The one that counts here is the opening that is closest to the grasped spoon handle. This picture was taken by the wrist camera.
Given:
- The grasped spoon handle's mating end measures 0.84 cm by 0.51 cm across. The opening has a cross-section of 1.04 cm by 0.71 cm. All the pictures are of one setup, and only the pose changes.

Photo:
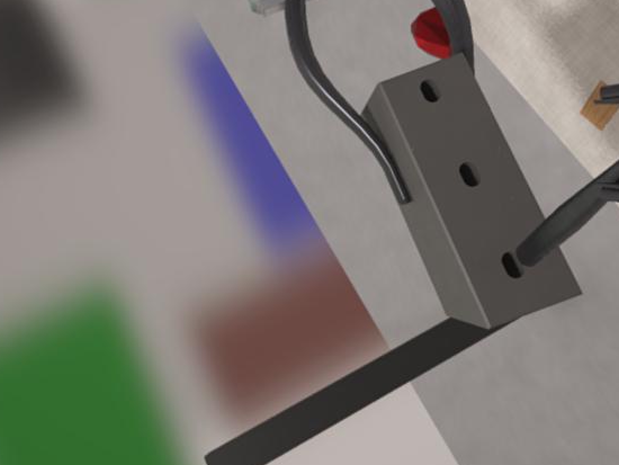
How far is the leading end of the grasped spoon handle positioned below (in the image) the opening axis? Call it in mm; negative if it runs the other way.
-2.3
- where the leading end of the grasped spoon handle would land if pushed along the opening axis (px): (512, 258)
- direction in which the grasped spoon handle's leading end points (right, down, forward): [0.17, 0.45, 0.88]

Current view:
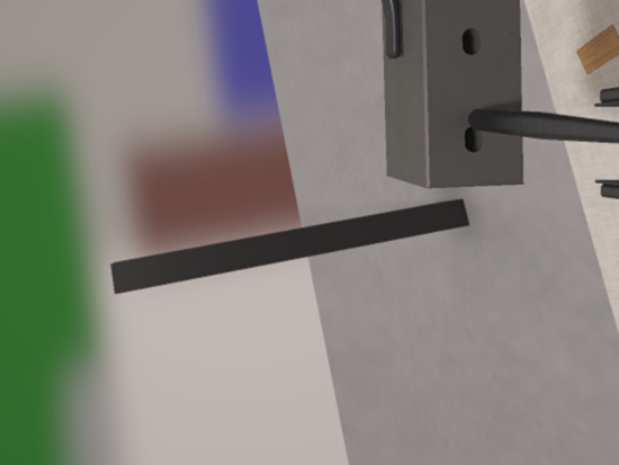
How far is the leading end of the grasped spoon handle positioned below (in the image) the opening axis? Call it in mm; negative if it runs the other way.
-7.9
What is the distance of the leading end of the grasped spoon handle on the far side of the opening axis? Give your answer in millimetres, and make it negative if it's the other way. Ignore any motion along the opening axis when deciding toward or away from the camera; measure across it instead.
-0.9
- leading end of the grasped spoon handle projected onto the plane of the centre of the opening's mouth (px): (471, 119)
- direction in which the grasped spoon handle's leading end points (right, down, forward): [-0.02, -0.09, 1.00]

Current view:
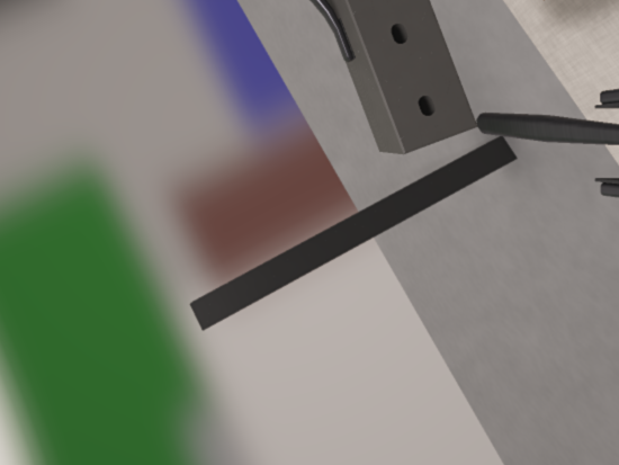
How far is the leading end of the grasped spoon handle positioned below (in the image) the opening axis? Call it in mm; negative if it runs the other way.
+10.4
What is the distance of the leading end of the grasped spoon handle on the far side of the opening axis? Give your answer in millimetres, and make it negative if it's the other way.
+2.5
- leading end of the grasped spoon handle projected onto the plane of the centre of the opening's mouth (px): (434, 126)
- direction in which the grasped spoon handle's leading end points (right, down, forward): [0.03, -0.08, 1.00]

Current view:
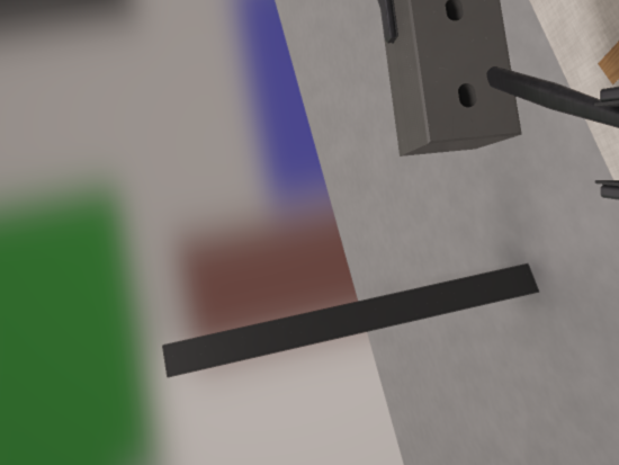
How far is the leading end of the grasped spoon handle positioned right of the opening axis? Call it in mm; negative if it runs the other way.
+2.4
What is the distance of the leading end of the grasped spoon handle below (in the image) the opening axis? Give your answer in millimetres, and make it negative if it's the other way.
-3.3
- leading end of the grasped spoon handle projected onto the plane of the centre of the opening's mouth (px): (472, 87)
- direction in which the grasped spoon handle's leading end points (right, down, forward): [0.06, -0.25, 0.97]

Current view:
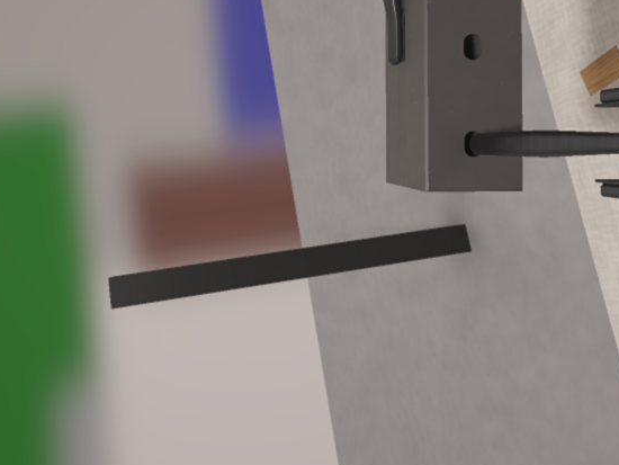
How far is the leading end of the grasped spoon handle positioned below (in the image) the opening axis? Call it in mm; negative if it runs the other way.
0.0
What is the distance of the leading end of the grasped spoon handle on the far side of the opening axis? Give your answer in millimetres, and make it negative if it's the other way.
0.0
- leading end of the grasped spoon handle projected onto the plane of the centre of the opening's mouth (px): (473, 144)
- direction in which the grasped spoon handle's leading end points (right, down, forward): [-0.01, 0.00, 1.00]

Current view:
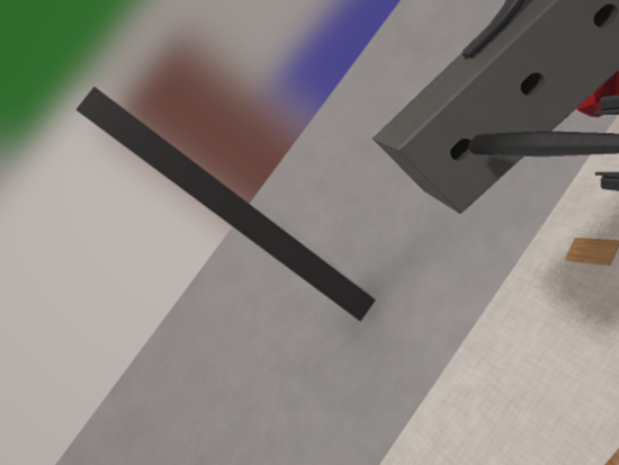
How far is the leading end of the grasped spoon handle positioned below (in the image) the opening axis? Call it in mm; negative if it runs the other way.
-3.3
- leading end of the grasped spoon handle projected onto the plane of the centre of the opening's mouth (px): (463, 141)
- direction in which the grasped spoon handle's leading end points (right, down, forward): [-0.01, 0.00, 1.00]

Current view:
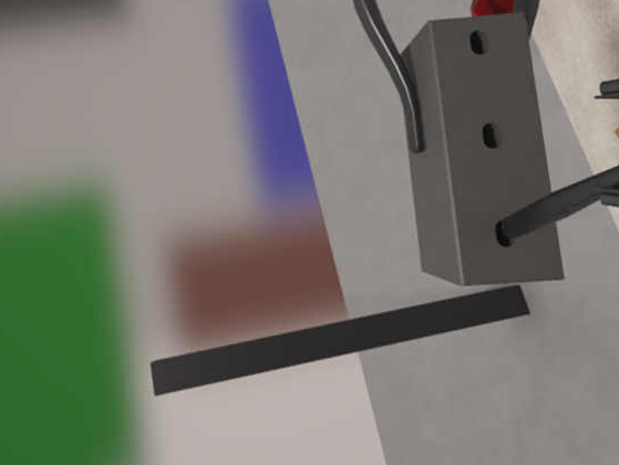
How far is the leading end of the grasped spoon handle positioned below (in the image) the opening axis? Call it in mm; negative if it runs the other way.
-1.4
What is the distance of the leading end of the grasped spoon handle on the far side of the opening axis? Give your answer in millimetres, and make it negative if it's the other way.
+0.1
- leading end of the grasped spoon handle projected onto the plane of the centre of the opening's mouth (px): (505, 229)
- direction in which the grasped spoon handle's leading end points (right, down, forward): [0.13, 0.32, 0.94]

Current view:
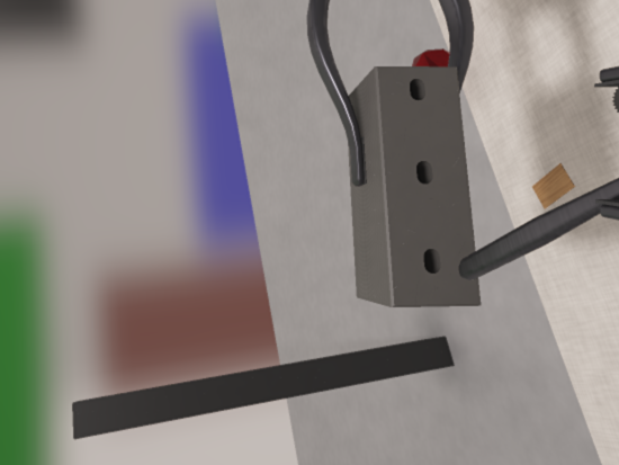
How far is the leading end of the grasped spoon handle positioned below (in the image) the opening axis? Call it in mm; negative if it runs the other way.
+3.6
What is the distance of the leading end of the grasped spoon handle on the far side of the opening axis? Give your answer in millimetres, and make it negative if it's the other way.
0.0
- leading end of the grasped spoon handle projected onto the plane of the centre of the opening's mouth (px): (432, 269)
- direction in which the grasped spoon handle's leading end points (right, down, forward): [-0.12, 0.47, 0.87]
